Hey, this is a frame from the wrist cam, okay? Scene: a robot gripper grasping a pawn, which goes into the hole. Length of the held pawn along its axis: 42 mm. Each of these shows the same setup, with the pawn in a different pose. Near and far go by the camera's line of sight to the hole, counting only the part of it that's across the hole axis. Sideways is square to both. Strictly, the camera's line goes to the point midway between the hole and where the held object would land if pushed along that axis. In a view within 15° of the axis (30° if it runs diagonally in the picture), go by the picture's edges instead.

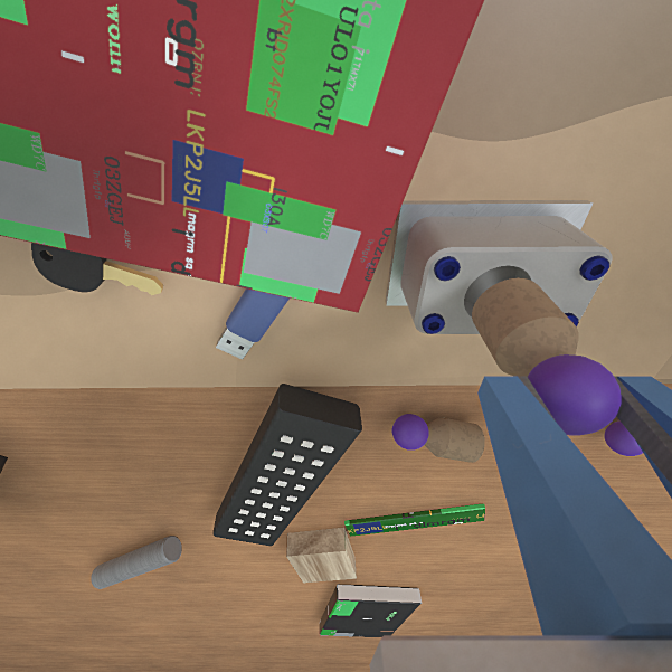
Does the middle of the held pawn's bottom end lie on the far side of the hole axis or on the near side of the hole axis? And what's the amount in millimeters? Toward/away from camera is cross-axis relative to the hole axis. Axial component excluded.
0.0 mm
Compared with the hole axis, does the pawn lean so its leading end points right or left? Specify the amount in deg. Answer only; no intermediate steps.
0 degrees
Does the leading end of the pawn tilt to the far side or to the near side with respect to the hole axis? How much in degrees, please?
0 degrees
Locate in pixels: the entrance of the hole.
(497, 295)
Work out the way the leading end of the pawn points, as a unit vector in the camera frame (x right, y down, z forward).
[0.00, -0.64, 0.77]

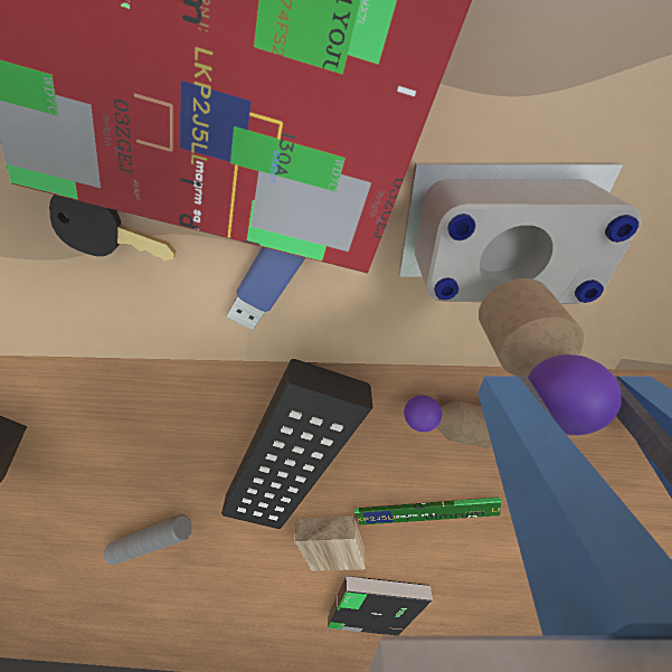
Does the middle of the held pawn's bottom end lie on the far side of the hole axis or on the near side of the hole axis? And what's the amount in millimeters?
far side, 7.7 mm
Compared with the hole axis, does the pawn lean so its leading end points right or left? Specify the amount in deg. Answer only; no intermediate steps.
0 degrees
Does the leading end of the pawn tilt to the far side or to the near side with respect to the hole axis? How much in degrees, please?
0 degrees
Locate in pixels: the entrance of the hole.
(515, 258)
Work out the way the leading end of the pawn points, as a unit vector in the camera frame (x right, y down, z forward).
[0.06, -0.63, 0.77]

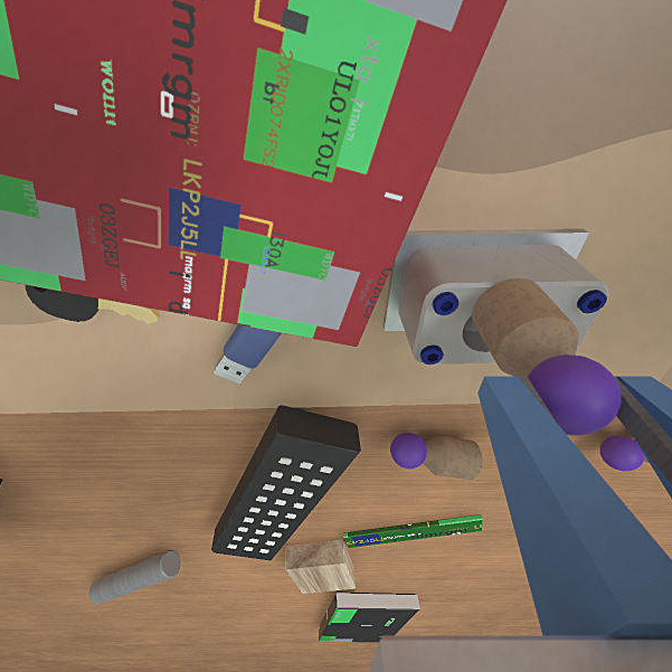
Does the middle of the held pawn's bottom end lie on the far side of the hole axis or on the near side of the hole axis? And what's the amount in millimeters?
near side, 5.2 mm
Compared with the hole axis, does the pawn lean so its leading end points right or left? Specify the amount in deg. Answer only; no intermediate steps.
0 degrees
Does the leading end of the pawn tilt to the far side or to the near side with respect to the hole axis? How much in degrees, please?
far side, 1 degree
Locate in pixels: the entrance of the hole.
(495, 327)
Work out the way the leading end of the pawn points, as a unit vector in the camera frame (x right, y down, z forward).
[0.00, -0.64, 0.77]

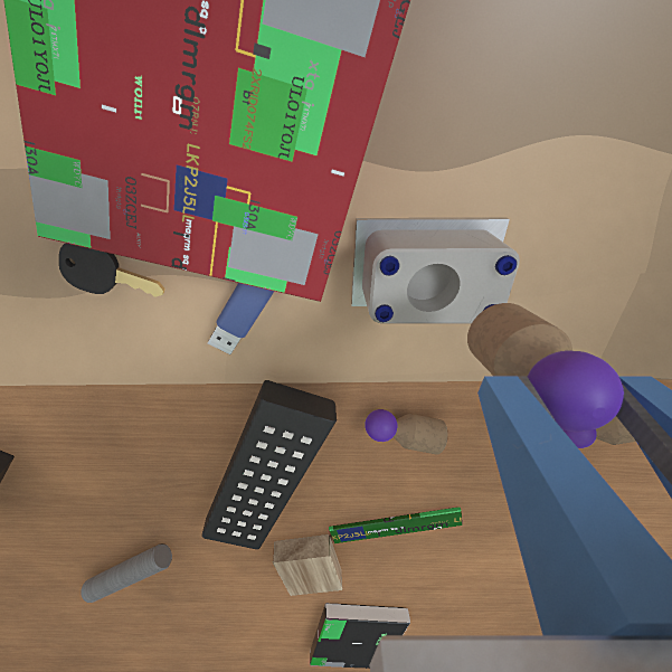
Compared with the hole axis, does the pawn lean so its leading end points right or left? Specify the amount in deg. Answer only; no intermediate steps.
left, 6 degrees
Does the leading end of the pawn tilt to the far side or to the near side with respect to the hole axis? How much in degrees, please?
far side, 8 degrees
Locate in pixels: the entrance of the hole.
(433, 288)
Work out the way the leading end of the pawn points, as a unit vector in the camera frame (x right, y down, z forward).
[0.01, -0.39, 0.92]

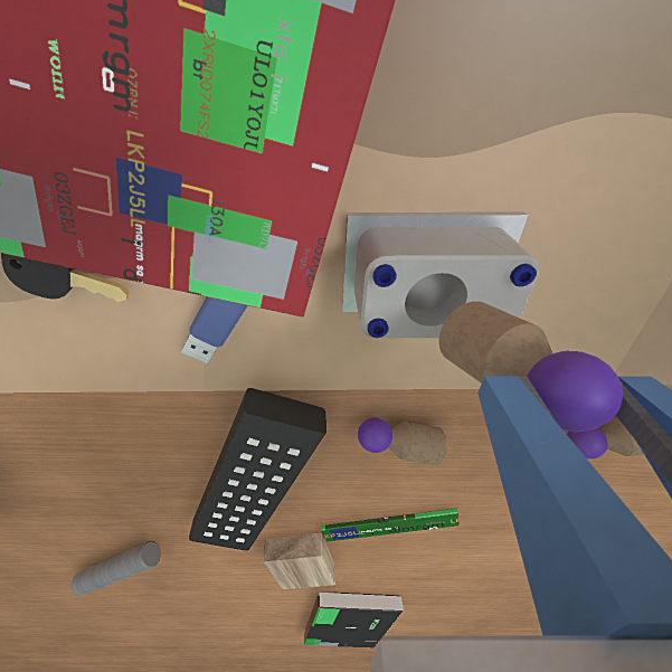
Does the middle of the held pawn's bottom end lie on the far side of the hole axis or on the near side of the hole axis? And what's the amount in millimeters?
far side, 5.5 mm
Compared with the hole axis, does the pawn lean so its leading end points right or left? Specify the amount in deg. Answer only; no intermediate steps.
left, 22 degrees
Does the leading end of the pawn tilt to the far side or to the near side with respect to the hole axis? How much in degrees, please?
far side, 1 degree
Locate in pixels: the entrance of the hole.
(435, 300)
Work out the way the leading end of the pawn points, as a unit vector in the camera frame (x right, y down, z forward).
[-0.30, -0.40, 0.87]

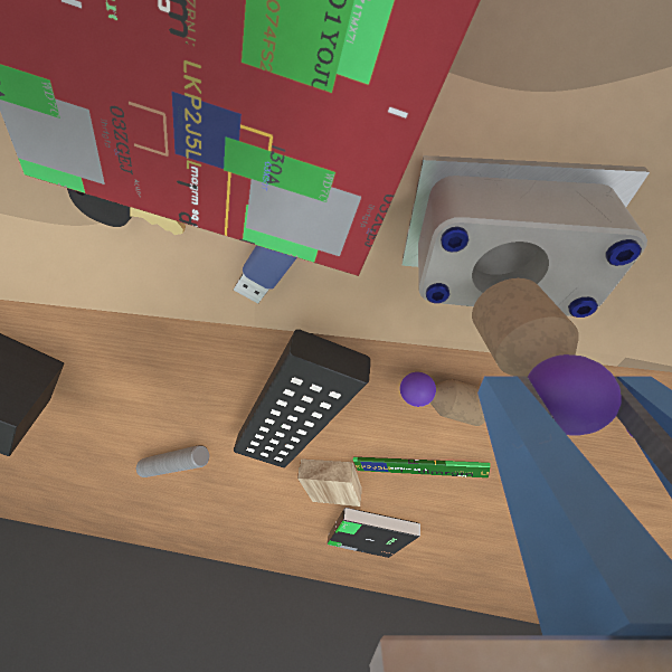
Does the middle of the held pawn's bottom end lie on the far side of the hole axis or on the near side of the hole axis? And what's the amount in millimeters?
far side, 6.6 mm
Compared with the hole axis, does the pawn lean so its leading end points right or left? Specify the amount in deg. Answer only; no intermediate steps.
left, 14 degrees
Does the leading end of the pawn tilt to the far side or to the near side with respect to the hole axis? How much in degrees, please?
far side, 4 degrees
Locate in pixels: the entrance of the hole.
(509, 271)
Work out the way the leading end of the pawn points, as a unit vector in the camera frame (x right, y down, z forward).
[0.00, -0.64, 0.77]

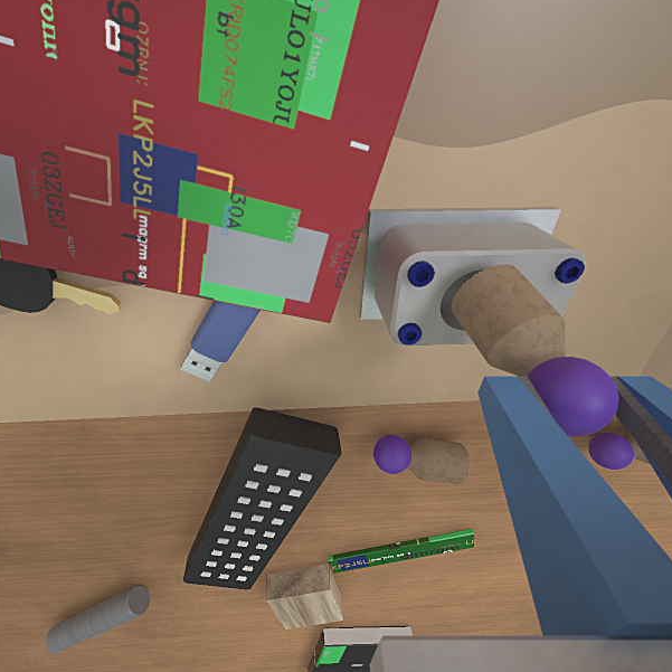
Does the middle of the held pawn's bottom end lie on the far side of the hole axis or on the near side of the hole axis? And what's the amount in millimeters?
near side, 3.0 mm
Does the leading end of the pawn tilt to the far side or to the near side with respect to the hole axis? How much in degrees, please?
near side, 19 degrees
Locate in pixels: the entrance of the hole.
(474, 301)
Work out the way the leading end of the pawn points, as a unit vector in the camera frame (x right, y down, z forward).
[-0.25, -0.75, 0.61]
